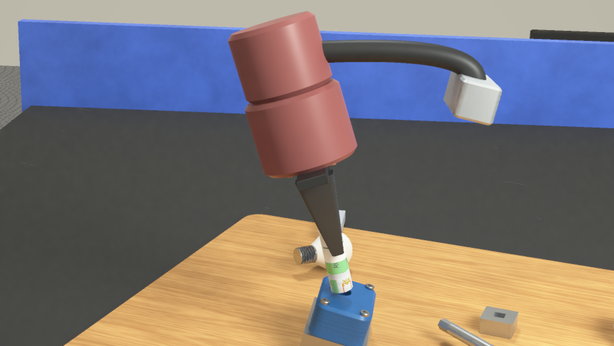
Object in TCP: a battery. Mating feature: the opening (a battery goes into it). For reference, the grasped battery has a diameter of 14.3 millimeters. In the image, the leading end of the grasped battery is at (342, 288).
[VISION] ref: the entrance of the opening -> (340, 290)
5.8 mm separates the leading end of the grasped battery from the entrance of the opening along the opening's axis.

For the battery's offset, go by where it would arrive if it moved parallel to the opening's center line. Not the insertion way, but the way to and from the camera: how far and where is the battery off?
11 mm too close to the camera
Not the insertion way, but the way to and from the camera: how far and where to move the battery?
11 mm farther from the camera
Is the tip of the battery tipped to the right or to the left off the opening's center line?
right
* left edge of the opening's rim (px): (330, 286)
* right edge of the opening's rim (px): (351, 293)
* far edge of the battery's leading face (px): (343, 284)
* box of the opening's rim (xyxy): [329, 284, 351, 295]
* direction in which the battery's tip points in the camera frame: [0.20, 0.93, 0.29]
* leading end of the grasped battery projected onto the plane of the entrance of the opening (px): (339, 296)
